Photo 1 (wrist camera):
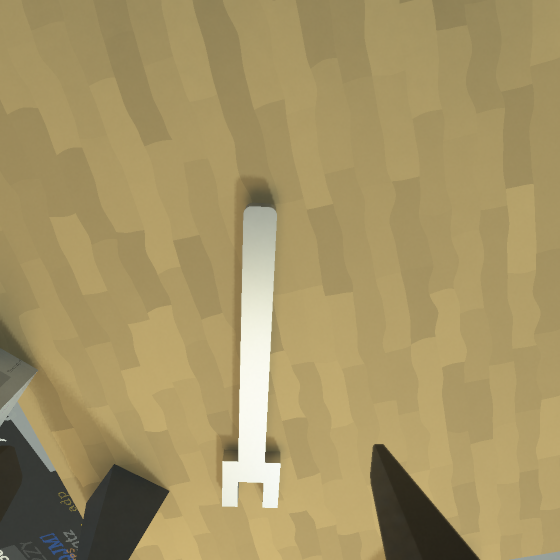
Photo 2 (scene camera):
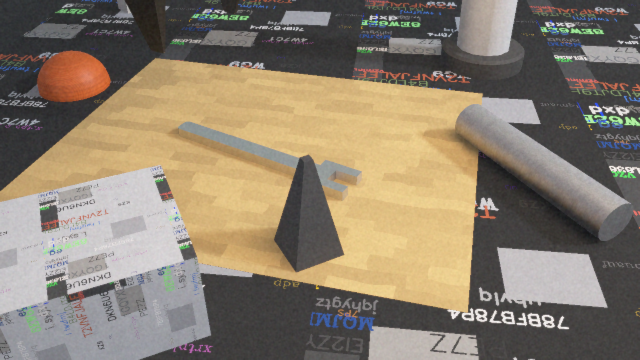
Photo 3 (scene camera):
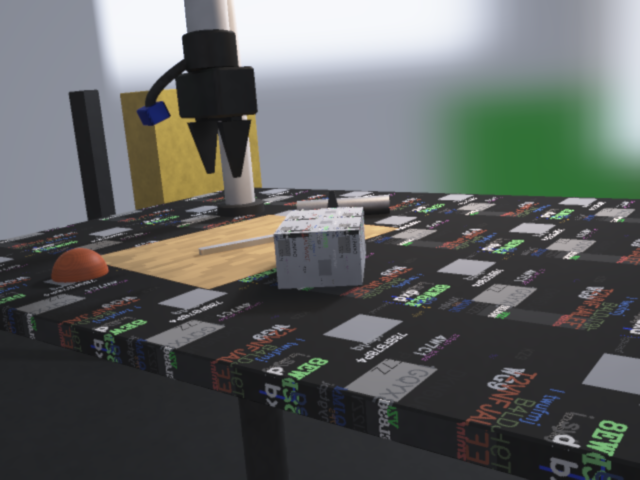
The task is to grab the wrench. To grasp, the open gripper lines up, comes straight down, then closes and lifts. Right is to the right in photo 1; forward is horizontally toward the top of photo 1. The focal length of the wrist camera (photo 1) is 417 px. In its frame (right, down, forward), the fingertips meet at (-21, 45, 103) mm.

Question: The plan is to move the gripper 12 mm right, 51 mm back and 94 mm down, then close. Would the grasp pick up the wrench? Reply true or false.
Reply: false
